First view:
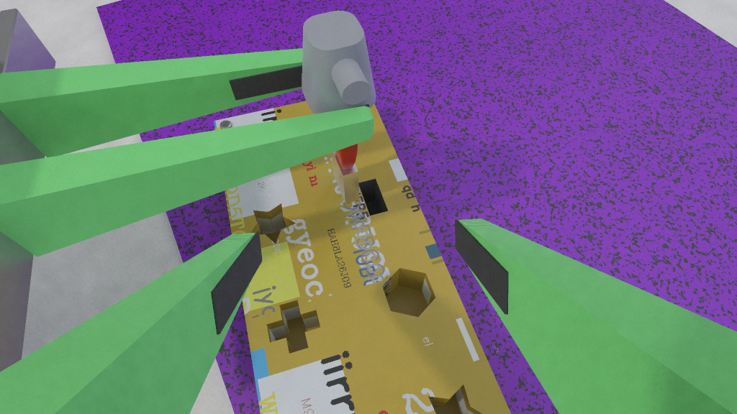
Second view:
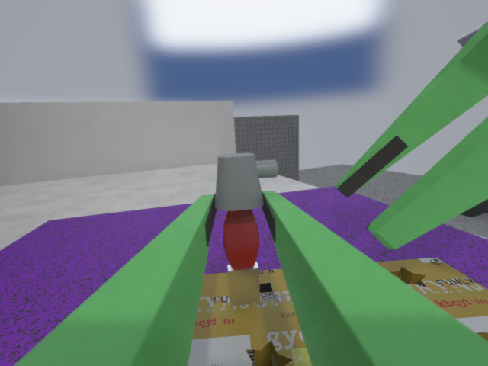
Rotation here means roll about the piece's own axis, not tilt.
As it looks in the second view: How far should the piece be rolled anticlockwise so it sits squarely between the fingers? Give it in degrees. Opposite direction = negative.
-3
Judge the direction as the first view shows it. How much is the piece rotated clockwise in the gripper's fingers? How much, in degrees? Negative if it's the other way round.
-3
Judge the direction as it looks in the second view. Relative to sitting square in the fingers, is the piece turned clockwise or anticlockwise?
anticlockwise
